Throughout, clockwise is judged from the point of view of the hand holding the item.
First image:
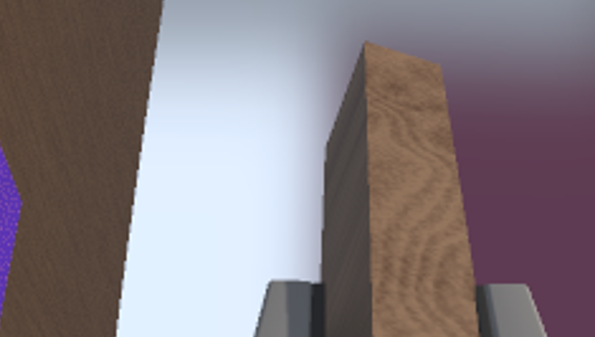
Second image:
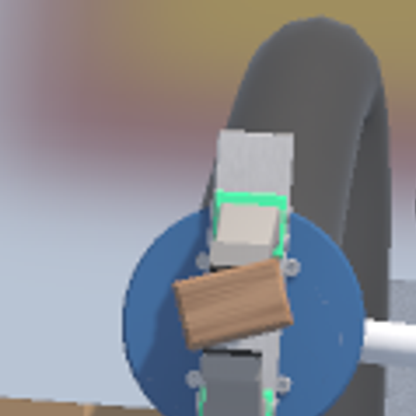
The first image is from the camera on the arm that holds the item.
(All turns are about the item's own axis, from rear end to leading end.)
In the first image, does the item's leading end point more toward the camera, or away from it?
Away
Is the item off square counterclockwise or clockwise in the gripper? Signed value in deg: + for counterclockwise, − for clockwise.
-18
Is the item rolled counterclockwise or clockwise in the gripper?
Clockwise
